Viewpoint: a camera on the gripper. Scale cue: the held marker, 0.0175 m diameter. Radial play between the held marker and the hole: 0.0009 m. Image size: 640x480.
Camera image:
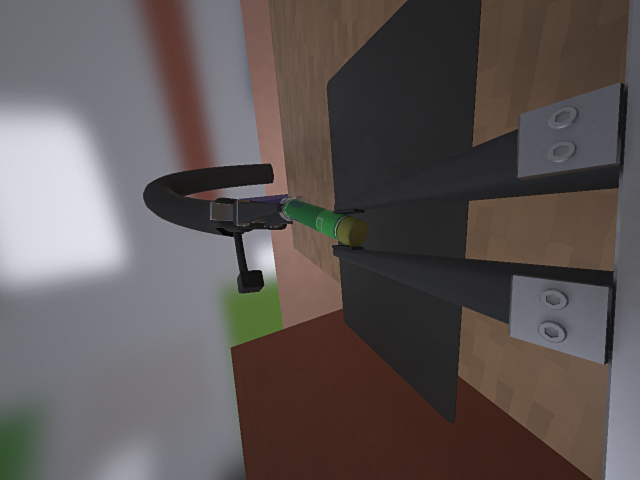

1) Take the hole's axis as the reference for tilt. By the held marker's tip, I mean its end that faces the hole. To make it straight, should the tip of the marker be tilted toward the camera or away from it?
The tip should be tilted 5° toward the camera.
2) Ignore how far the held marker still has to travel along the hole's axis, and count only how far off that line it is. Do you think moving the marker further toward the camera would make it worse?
Yes
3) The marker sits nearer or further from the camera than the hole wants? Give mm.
Nearer, 22.1 mm.
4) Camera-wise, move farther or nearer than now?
Farther
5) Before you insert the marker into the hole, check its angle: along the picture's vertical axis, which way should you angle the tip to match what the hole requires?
Down
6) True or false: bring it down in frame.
True
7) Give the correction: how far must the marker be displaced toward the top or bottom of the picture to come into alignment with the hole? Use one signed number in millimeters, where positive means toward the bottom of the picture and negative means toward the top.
+5.4 mm
